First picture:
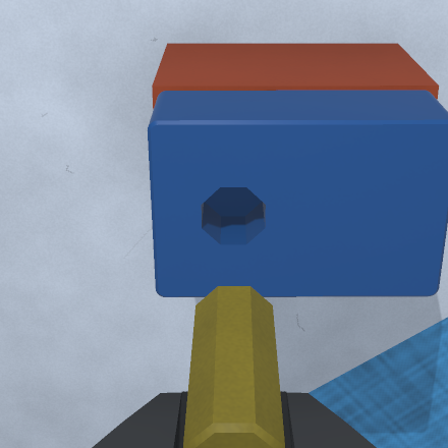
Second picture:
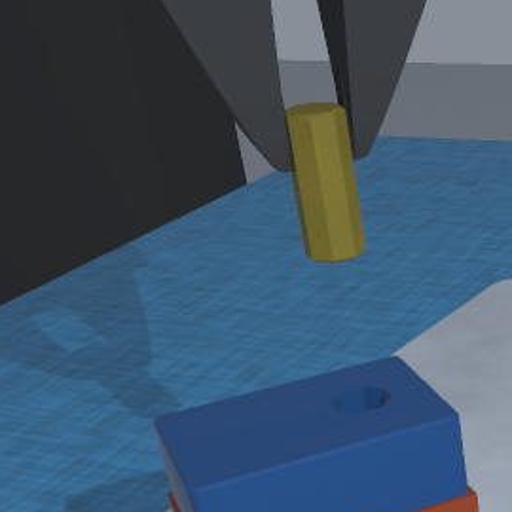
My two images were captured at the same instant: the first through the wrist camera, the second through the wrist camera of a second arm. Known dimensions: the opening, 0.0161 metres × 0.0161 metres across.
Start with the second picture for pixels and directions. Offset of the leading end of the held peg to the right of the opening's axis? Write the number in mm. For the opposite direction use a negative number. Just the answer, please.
0

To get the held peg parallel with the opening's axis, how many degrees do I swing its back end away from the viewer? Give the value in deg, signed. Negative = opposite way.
0

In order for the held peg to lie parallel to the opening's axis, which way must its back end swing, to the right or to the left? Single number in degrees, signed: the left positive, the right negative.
0

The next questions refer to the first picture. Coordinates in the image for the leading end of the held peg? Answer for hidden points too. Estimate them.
(234, 316)

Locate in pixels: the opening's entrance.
(233, 216)

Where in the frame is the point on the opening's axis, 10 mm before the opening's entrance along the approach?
(233, 235)

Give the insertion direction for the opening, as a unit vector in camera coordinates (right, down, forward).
[-0.01, -0.40, 0.92]

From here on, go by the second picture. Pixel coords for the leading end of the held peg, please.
(336, 254)

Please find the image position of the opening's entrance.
(360, 399)

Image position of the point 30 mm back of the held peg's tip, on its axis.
(317, 139)

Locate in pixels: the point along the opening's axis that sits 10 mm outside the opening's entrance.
(355, 367)

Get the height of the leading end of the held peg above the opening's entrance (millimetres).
43 mm

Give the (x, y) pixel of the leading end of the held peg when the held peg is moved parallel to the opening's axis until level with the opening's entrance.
(361, 399)

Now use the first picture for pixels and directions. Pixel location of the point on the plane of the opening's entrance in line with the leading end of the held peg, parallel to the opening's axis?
(233, 215)
